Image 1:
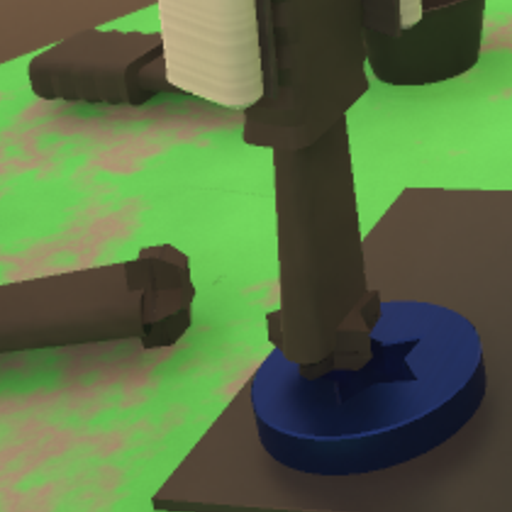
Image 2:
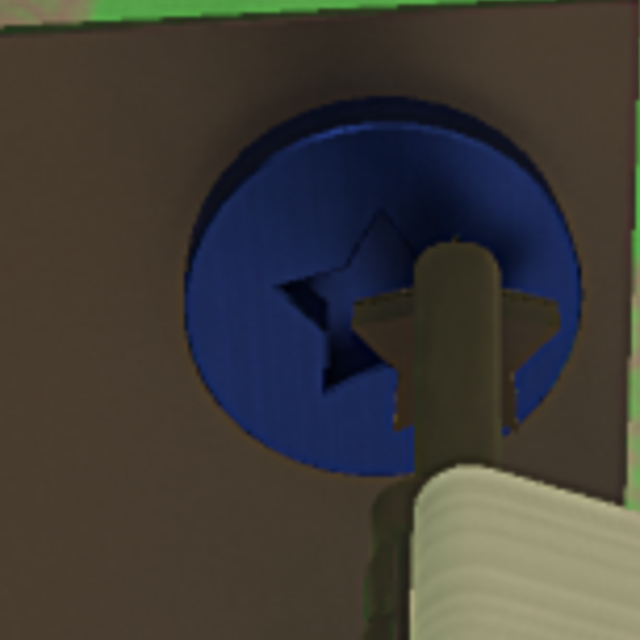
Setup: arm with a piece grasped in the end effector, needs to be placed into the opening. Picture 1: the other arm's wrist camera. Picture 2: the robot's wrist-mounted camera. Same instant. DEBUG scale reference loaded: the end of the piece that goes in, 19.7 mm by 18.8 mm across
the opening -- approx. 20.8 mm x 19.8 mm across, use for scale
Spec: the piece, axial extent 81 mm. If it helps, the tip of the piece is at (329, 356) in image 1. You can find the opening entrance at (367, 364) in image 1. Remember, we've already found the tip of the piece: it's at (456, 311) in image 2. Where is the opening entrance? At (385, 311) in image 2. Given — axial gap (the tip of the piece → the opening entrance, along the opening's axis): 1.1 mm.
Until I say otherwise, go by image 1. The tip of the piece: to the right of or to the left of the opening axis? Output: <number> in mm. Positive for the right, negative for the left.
-6.0

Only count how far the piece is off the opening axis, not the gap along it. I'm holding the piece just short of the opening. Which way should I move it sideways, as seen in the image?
Right.

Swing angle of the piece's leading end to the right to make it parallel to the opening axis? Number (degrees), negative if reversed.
5

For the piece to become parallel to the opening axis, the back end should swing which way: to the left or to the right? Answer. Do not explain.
left

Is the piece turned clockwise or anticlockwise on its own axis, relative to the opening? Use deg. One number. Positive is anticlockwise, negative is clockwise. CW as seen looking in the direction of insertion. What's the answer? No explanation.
-2

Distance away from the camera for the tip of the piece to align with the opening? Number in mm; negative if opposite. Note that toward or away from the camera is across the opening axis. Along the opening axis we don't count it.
-3.6

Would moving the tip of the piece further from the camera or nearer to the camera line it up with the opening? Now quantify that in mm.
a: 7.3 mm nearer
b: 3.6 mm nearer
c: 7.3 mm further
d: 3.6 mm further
b

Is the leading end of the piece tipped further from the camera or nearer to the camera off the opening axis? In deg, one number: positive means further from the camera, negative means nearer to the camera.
4

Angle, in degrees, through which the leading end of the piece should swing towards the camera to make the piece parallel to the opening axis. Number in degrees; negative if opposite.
4
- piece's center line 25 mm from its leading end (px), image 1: (319, 235)
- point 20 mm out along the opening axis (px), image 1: (349, 265)
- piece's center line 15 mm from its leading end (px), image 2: (456, 387)
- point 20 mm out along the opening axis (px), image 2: (399, 416)
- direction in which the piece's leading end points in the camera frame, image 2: [0.00, -0.44, 0.90]
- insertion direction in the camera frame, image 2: [-0.10, -0.45, 0.89]
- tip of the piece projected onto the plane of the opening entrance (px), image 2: (454, 306)
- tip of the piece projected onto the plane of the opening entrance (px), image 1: (330, 361)

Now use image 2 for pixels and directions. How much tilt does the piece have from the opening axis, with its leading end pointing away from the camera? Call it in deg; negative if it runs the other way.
1
